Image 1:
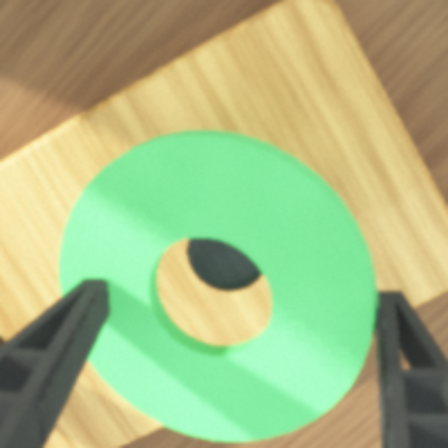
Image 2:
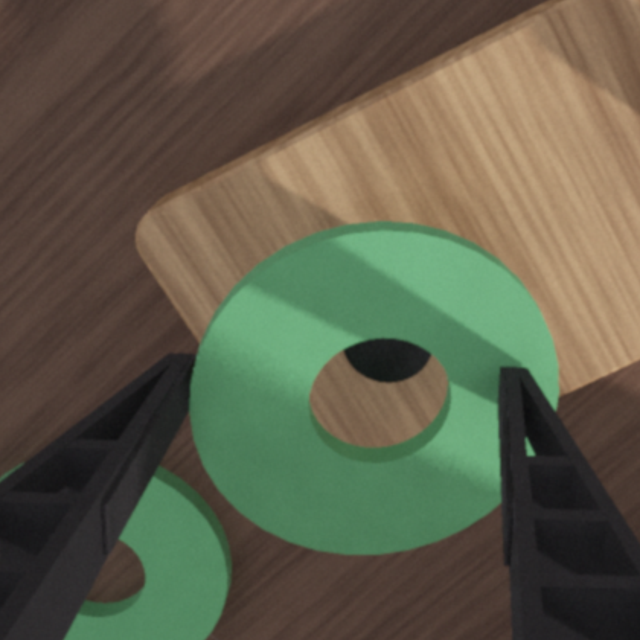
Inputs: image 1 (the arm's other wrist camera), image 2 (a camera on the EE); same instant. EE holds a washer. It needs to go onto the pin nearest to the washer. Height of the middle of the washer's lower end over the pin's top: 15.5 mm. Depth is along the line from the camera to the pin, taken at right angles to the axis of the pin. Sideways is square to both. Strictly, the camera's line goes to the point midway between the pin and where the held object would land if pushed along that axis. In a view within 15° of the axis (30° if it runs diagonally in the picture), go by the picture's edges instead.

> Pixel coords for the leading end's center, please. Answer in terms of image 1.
[216, 288]
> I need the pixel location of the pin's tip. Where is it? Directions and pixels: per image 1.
[227, 254]
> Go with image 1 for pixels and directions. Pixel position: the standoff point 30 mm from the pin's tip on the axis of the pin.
[203, 325]
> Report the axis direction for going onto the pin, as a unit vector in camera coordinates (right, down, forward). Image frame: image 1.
[-0.05, -0.25, 0.97]
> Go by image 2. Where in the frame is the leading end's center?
[379, 387]
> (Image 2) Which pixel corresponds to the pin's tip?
[387, 342]
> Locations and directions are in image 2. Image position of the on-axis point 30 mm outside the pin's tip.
[370, 437]
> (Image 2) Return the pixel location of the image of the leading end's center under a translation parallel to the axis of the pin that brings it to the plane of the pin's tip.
[387, 342]
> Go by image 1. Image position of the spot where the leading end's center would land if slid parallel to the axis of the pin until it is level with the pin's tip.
[227, 254]
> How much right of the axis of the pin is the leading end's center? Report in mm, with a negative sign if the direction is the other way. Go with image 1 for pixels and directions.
0.1
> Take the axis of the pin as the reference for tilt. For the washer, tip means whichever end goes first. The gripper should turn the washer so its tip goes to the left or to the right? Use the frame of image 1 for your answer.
So the tip goes to the left.
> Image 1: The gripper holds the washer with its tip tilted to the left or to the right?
The tip is tilted to the right.
